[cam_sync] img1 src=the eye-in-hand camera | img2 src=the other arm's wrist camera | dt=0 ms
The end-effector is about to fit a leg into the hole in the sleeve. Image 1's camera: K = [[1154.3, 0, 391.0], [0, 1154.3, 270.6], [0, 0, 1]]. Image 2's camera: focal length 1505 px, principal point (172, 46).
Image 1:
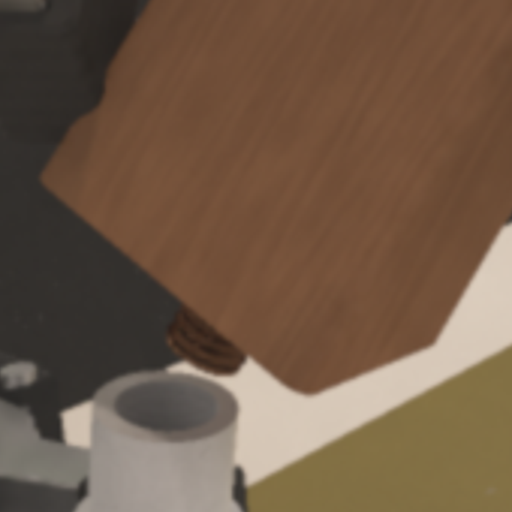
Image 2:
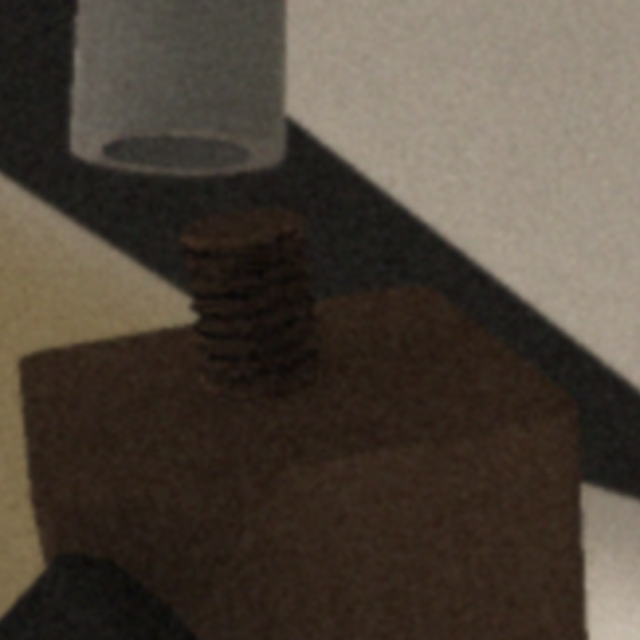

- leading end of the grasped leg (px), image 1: (202, 352)
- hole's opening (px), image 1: (166, 405)
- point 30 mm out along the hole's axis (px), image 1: (185, 83)
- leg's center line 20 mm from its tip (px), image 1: (309, 174)
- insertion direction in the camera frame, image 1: [-0.12, 0.92, 0.37]
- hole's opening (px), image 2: (177, 153)
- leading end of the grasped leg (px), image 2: (241, 223)
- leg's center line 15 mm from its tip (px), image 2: (274, 455)
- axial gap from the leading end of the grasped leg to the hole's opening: 4.0 mm
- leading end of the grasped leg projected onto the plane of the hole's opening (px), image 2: (242, 159)
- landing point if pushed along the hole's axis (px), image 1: (199, 390)
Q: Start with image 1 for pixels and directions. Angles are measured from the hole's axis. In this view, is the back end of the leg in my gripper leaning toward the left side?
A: No
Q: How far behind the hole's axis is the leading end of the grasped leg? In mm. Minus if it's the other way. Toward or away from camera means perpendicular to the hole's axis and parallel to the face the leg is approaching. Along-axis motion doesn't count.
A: +3.0
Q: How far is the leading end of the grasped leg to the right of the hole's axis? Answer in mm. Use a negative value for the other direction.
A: +3.0
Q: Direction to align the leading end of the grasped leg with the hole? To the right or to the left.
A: left
